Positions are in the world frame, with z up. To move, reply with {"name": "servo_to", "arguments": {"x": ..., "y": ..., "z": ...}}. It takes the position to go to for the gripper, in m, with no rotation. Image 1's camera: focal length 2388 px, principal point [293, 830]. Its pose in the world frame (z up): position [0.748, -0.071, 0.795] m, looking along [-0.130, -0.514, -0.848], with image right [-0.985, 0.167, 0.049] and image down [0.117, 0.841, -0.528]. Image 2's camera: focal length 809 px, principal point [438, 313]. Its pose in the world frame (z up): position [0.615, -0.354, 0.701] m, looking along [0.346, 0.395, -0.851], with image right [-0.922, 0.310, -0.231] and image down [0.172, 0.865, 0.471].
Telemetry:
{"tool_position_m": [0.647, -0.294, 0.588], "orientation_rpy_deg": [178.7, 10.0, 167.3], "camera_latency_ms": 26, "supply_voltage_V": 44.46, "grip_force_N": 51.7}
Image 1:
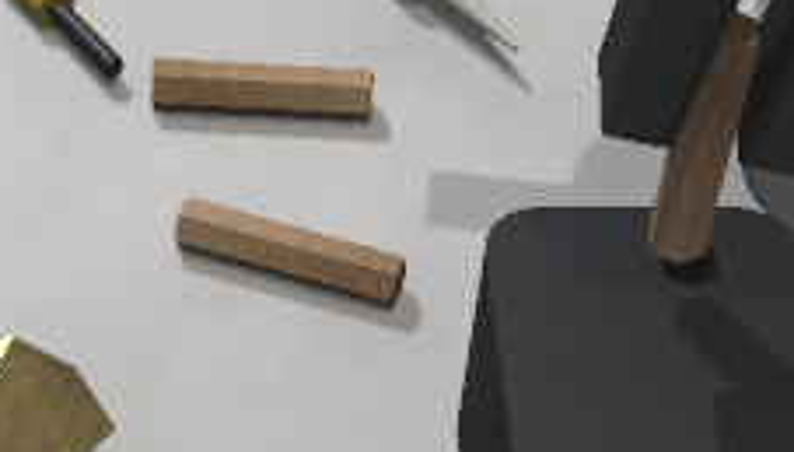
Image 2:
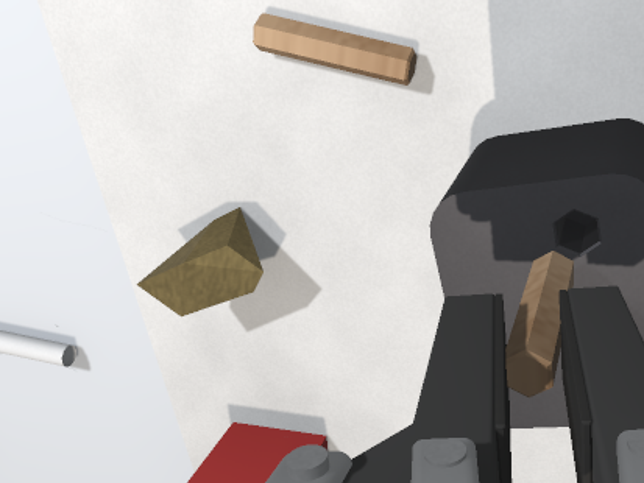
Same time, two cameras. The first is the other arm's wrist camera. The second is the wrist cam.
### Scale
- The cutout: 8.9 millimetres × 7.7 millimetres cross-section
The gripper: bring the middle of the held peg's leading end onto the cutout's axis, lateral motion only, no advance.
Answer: {"name": "servo_to", "arguments": {"x": 0.642, "y": -0.297, "z": 0.588}}
